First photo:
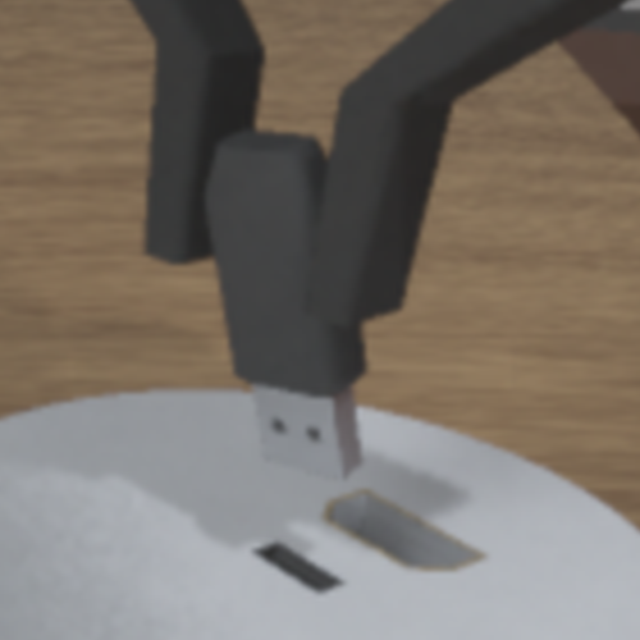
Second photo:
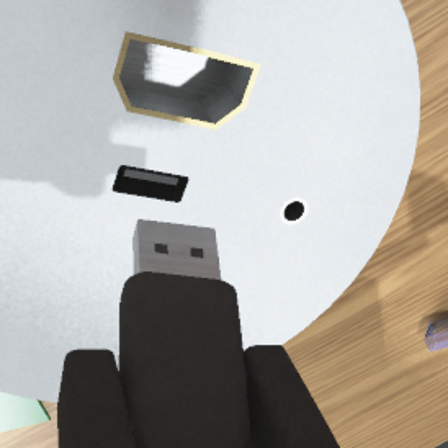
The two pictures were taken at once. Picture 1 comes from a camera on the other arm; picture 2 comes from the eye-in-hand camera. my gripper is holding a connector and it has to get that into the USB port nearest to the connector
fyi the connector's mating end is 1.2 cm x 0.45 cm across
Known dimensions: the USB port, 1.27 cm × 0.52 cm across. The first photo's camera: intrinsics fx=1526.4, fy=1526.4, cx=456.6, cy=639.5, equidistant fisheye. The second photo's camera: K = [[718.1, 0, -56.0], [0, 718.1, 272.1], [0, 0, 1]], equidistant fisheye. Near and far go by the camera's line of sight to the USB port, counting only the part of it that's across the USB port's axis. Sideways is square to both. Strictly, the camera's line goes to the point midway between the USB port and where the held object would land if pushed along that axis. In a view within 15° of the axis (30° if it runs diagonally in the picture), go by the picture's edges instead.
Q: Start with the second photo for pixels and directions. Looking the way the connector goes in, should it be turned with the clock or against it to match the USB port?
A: With it
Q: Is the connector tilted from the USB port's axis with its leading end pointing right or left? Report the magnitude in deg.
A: 15° right
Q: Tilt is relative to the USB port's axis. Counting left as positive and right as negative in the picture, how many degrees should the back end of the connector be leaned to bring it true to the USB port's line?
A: -15°
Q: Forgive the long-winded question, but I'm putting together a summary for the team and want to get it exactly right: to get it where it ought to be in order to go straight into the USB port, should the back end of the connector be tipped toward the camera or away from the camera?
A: Toward
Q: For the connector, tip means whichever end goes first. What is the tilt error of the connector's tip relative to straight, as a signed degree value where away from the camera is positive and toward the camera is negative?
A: -6°
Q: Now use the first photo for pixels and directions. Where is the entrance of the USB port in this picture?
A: (298, 567)
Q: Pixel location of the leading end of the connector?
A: (313, 462)
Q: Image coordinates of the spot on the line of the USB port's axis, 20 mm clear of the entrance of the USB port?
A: (319, 421)
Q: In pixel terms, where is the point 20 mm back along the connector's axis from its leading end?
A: (291, 312)
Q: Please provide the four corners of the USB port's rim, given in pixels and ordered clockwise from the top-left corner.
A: (249, 551), (278, 541), (348, 583), (318, 594)
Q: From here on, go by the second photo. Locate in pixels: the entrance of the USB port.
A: (150, 184)
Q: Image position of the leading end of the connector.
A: (173, 232)
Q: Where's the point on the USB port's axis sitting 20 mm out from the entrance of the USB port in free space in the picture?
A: (183, 253)
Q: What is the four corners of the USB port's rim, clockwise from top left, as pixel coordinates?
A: (119, 164), (190, 177), (180, 203), (111, 191)
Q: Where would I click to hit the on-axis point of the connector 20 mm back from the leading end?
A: (180, 342)
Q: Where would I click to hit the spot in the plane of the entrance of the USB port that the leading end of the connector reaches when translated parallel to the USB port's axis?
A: (150, 184)
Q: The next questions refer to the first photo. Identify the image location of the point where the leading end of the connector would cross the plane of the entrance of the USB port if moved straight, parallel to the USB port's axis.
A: (298, 567)
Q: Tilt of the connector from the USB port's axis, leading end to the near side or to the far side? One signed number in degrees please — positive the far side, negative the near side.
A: 6
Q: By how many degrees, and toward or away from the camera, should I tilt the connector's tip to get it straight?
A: 6 degrees, toward the camera.
